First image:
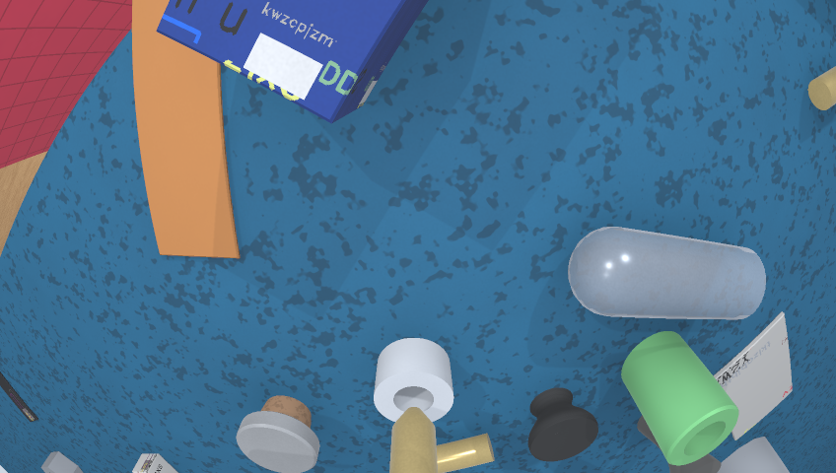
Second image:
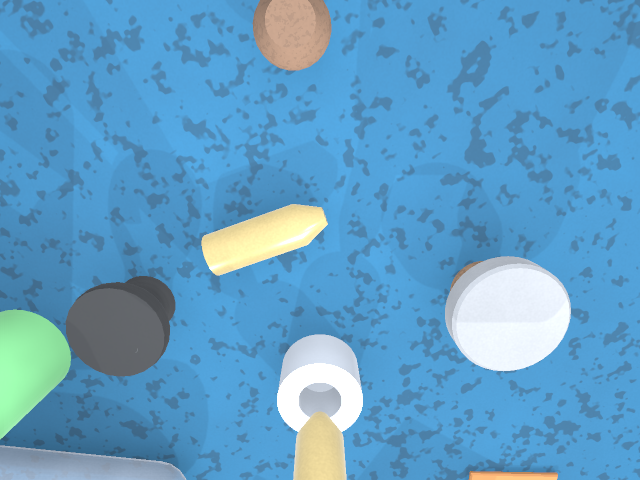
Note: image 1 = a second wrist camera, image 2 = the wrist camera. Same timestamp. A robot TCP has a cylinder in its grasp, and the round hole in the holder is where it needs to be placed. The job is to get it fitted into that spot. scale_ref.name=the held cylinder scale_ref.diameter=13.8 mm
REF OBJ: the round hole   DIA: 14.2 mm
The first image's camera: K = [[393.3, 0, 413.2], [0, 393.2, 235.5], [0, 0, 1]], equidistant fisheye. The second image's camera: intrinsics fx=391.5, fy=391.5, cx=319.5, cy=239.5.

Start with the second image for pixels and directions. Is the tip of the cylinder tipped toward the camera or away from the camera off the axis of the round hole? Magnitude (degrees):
toward, 3.3°
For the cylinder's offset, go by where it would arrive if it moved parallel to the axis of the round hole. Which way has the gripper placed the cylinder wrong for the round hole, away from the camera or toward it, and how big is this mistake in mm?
Away from the camera, 1.1 mm.
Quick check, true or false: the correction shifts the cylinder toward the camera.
True
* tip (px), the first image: (413, 412)
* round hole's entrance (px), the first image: (413, 400)
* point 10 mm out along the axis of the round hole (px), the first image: (413, 421)
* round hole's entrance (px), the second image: (319, 401)
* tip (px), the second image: (319, 418)
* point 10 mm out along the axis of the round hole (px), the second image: (319, 423)
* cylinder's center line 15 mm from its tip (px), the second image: (319, 460)
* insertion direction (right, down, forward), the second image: [0.00, -0.27, 0.96]
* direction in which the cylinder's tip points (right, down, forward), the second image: [0.00, -0.32, 0.95]
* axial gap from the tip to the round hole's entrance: 6.9 mm
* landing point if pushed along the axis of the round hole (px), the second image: (319, 404)
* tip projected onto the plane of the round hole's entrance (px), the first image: (413, 398)
